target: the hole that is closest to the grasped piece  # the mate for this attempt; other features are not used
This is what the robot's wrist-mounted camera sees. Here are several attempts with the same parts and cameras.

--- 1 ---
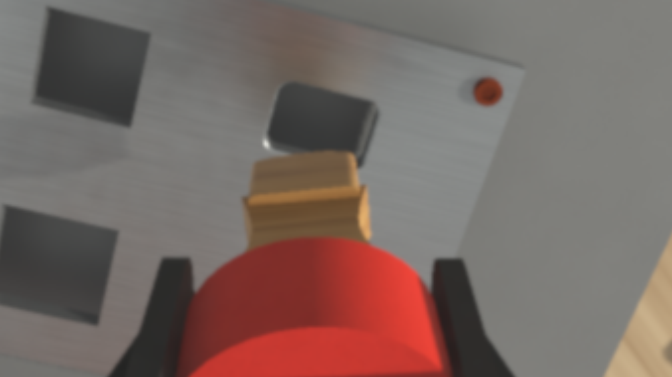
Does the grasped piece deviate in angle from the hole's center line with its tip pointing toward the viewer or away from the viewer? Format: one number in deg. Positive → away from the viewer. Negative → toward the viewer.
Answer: 0
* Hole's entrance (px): (321, 126)

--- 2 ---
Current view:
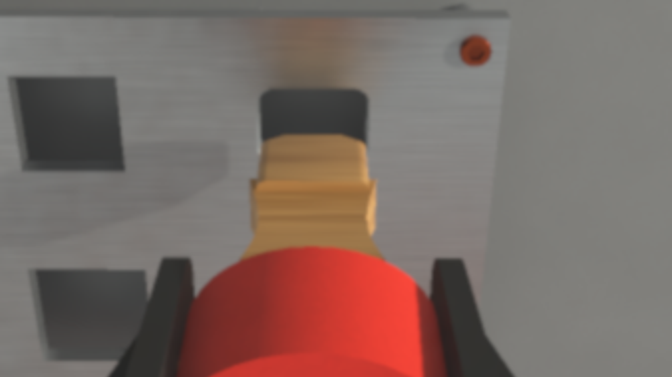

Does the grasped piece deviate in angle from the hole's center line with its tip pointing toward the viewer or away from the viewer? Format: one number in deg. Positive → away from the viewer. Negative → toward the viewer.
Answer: 0
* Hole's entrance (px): (313, 126)

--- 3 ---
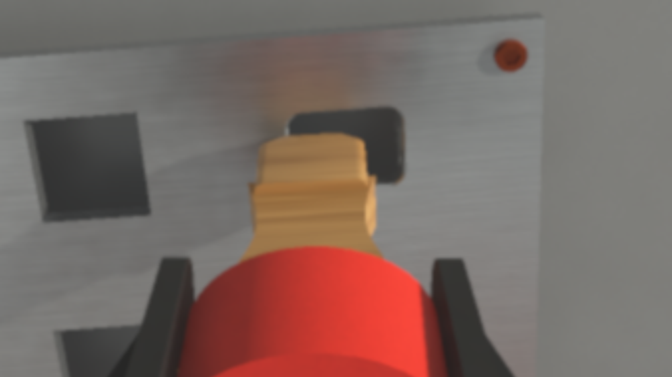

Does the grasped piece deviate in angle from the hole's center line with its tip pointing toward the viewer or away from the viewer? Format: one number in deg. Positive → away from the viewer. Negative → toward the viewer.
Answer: -6
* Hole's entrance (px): (346, 150)

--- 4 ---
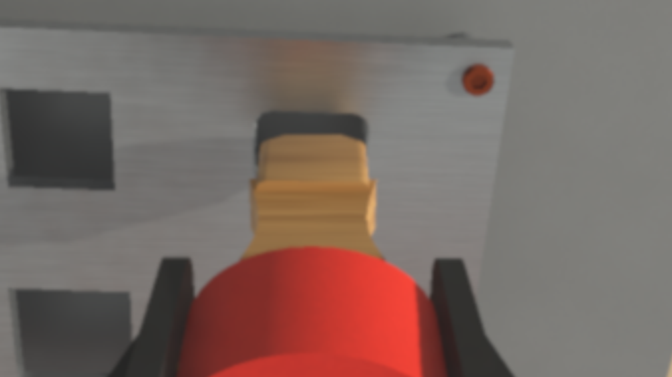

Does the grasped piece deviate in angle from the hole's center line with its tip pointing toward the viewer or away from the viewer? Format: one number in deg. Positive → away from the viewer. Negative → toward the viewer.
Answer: -2
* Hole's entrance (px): (310, 150)

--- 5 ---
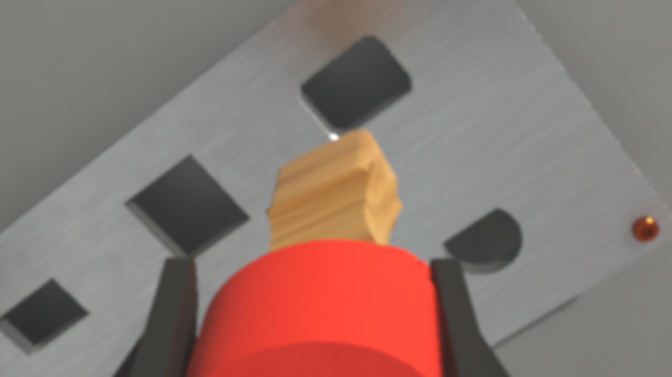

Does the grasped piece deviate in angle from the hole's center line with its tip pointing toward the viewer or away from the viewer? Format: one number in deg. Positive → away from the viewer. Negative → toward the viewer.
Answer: -2
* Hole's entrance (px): (355, 88)

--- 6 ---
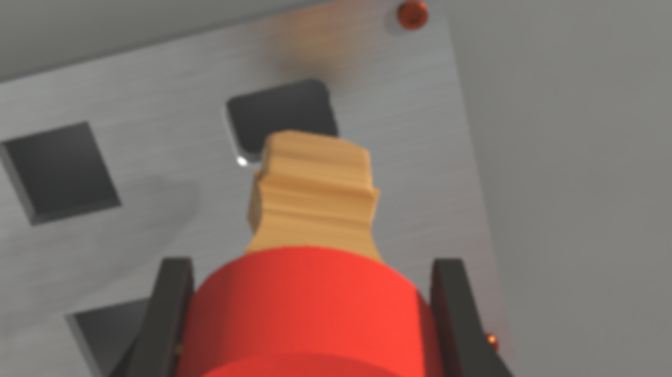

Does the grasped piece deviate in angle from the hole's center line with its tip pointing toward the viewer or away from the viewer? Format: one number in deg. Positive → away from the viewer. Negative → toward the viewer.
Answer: 0
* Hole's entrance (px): (281, 123)

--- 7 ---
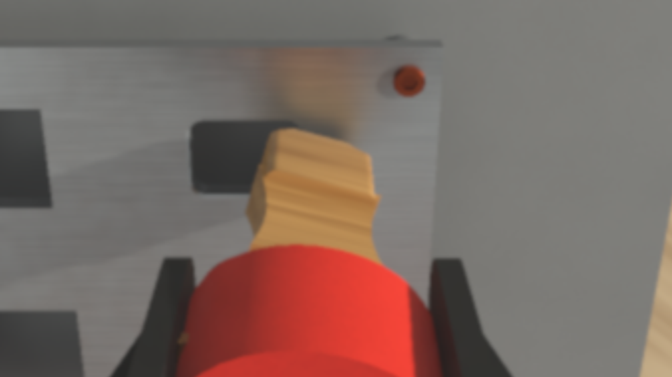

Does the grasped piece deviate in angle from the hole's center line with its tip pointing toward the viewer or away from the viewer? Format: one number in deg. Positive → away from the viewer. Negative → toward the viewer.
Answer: -3
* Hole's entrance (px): (245, 159)
